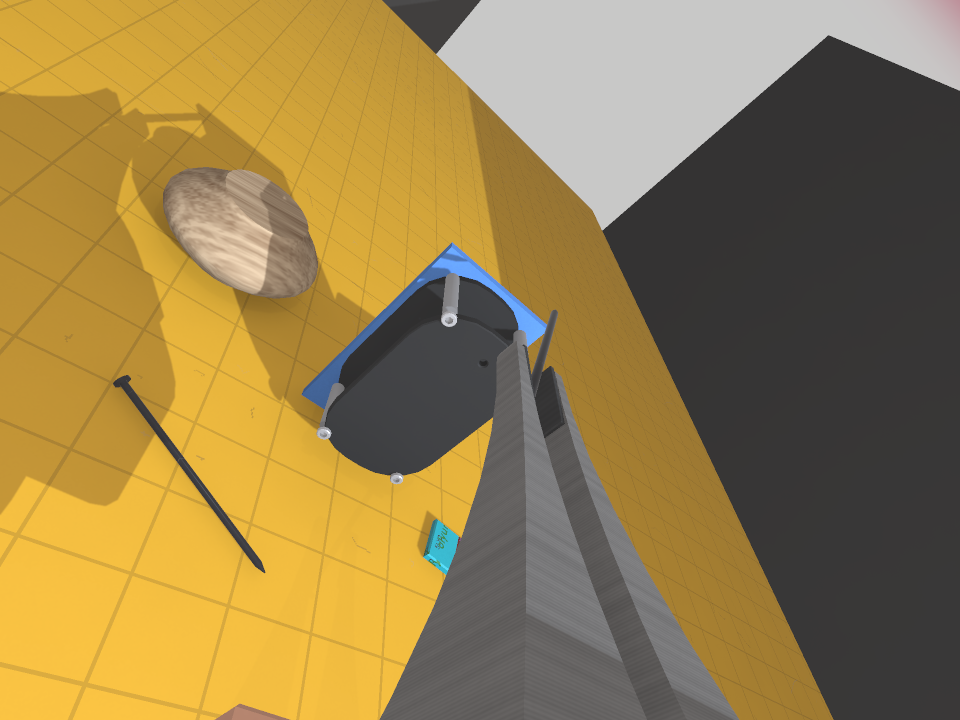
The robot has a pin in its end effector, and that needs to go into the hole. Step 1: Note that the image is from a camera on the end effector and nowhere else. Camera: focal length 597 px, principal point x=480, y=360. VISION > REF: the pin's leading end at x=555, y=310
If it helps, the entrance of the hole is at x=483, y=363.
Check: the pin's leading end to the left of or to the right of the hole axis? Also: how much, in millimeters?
25.4 mm right
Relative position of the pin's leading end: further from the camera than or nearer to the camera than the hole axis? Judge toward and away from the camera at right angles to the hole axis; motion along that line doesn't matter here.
nearer
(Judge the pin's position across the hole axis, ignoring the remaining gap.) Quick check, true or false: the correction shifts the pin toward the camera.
False
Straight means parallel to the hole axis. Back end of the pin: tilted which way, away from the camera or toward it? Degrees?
Toward the camera, 13°
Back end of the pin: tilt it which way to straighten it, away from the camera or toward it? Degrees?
Away from the camera, 13°
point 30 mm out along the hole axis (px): x=482, y=422
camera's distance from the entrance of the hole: 20.4 cm
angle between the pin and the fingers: 19°
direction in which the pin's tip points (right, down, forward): [0.21, -0.39, 0.90]
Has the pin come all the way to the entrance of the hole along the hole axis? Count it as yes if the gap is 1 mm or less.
yes
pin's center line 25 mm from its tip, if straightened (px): x=564, y=355
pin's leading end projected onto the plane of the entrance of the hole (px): x=555, y=309
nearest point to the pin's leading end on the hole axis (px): x=483, y=364
